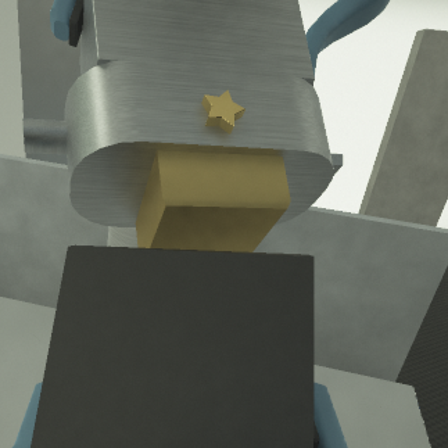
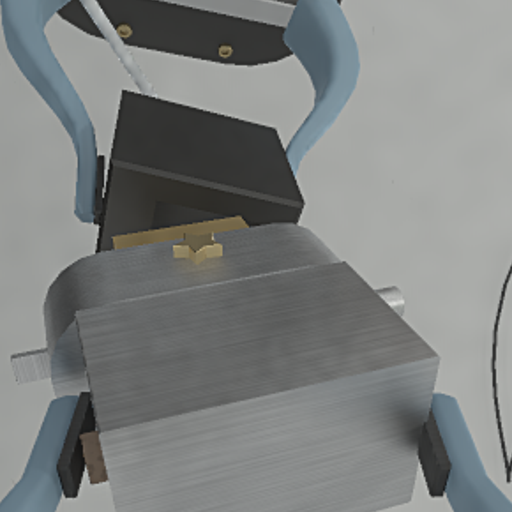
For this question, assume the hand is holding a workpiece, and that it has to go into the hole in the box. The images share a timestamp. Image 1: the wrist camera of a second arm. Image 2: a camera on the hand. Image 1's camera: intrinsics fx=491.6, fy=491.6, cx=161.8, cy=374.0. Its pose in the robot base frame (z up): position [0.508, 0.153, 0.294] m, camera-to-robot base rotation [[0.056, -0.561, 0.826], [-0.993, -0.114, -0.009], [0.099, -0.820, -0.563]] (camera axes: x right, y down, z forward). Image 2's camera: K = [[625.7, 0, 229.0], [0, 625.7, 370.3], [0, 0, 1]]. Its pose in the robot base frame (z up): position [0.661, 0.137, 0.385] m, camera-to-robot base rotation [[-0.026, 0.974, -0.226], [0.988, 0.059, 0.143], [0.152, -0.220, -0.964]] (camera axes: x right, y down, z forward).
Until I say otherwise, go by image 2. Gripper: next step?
Tilt the workpiece's tail end 13° left and 3° farther from the camera, pivoting on its tip. Turn it 17° clockwise, as seen from its tail end. Move the workpiece 5.2 mm right and 5.0 mm farther from the camera. Then push it straight in.
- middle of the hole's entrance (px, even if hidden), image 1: (175, 299)
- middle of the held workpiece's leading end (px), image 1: (209, 239)
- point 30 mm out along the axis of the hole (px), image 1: (187, 185)
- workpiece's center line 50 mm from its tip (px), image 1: (182, 50)
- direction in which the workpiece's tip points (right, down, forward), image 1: [0.11, 0.97, -0.22]
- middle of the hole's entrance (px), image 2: (204, 268)
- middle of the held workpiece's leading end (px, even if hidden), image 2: (181, 280)
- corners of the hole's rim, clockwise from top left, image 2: (156, 200), (278, 227), (244, 325), (134, 306)
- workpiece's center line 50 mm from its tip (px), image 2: (258, 432)
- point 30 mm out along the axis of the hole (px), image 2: (211, 345)
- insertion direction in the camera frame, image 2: [-0.08, -0.64, 0.76]
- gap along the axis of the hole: 13.2 mm
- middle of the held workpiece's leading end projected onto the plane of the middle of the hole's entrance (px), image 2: (180, 250)
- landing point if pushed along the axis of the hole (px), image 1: (204, 293)
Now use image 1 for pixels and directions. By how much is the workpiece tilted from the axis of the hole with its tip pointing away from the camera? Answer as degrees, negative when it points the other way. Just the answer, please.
6
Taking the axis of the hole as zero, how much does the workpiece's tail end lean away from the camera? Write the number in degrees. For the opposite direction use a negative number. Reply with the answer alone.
-6
